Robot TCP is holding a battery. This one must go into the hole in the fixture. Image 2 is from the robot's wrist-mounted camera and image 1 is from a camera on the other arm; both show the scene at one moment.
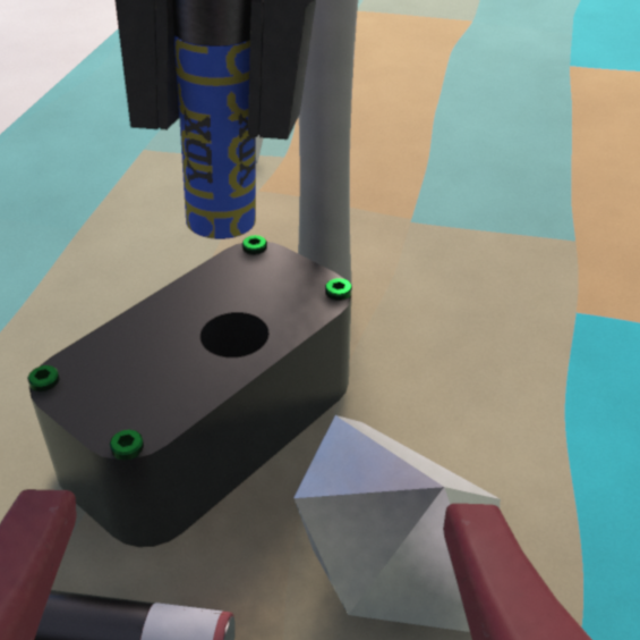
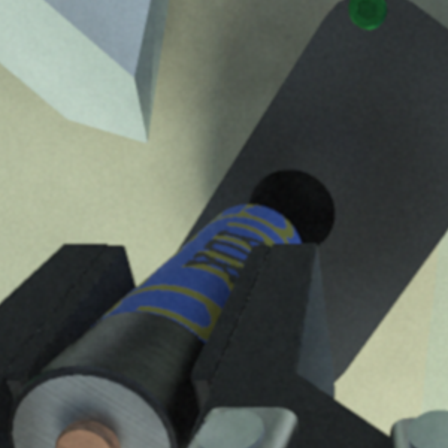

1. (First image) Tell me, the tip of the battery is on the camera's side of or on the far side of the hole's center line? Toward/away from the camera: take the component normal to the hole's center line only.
Camera's side
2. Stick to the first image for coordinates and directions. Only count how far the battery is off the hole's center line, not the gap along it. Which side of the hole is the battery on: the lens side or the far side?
the lens side
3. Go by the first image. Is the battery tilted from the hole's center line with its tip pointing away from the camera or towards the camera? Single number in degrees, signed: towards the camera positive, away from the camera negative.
2
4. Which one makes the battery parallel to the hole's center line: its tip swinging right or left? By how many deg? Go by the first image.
Right, 3 degrees
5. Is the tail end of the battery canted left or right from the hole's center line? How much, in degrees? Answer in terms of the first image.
Right, 3 degrees
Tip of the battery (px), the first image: (220,221)
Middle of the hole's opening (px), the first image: (234,334)
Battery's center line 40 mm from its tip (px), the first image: (214,23)
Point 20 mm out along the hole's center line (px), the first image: (228,264)
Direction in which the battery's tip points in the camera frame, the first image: [-0.03, 0.78, 0.62]
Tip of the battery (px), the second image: (254,251)
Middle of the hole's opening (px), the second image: (292,211)
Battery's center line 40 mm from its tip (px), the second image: (141,385)
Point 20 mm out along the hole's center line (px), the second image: (269,240)
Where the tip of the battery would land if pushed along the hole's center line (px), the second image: (293,203)
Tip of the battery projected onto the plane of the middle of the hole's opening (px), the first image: (231,338)
